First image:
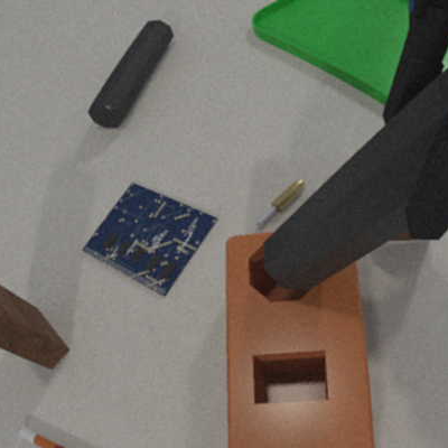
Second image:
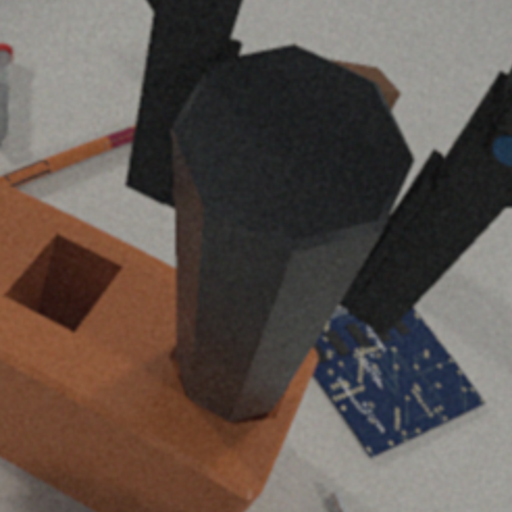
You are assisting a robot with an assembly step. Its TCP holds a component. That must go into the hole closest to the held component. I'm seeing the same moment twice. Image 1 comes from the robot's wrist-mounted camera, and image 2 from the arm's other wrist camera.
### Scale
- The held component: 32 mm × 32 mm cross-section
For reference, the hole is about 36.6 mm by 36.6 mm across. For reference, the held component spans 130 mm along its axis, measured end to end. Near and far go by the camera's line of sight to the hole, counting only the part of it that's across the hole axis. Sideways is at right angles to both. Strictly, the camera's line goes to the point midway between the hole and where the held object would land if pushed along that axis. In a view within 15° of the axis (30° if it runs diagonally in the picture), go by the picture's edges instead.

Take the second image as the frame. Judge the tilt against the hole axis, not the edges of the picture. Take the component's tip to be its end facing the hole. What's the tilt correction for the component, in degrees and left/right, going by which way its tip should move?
4° left
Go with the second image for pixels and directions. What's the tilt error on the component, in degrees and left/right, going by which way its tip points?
4° right
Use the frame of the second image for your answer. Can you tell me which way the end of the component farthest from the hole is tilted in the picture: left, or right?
Left
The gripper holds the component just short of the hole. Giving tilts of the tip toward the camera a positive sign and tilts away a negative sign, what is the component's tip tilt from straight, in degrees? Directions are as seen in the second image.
-30°
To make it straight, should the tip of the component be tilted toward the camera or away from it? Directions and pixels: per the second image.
The tip should be tilted 30° toward the camera.
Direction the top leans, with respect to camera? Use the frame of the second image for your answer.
Toward the camera.
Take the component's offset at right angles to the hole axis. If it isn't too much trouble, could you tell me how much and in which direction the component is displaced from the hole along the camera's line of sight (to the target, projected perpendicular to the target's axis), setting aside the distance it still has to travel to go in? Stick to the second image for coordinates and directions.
5 mm toward the camera
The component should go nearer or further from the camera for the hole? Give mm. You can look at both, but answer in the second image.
Further, 5 mm.
